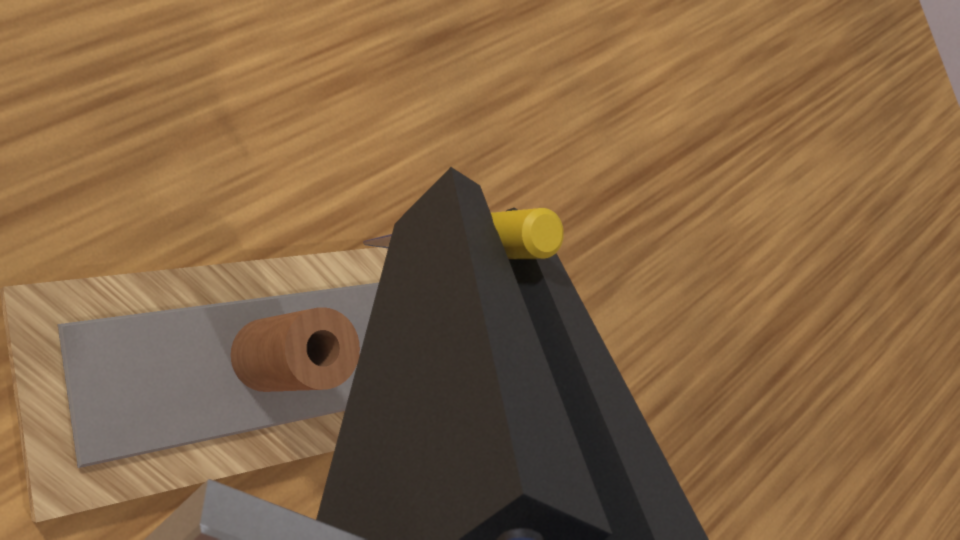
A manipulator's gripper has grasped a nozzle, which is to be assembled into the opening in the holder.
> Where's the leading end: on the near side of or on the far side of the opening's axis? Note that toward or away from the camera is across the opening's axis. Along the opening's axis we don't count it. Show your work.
Leading end at (365, 242), opening at (323, 348)
Gap along the axis ≈ 0.2 mm
Pushed straight in, it lands at (364, 243)
Its miss has a component of 62.7 px to the far side
Scale that way ≈ 4.09 px/mm
Offset = 62.7 / 4.09 = 15.3 mm
So: Far side
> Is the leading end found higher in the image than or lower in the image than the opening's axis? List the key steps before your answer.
Leading end at (365, 242), opening at (323, 348)
Gap along the axis ≈ 0.2 mm
Pushed straight in, it lands at (364, 243)
Its miss has a component of 94.2 px toward the top of the picture
Scale that way ≈ 4.57 px/mm
Offset = 94.2 / 4.57 = 20.6 mm
So: Higher
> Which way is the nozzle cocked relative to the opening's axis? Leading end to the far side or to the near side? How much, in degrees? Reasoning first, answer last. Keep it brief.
Leading end at (365, 242)
50 mm back along its center line: (477, 236)
If it were straight, that would be at (496, 204)
The difference has a component of 23.4 px to the near side
At about 4.46 px/mm, that's 23.4 / 4.46 = 5.2 mm
Its back end leans asin(5.2 / 50) = 6° that way, so its leading end points to the far side
So: Far side, 6°
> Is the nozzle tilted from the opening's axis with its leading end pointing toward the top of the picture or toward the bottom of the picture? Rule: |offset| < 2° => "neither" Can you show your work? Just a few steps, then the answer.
Leading end at (365, 242)
50 mm back along its center line: (477, 236)
If it were straight, that would be at (496, 204)
The difference has a component of 28.8 px toward the bottom of the picture
At about 5.57 px/mm, that's 28.8 / 5.57 = 5.2 mm
Its back end leans asin(5.2 / 50) = 6° that way, so its leading end points toward the top of the picture
So: Up
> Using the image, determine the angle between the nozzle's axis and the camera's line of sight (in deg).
24°
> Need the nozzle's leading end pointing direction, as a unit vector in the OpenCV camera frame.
[-0.50, 0.00, 0.86]
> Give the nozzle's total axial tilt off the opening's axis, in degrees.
8°
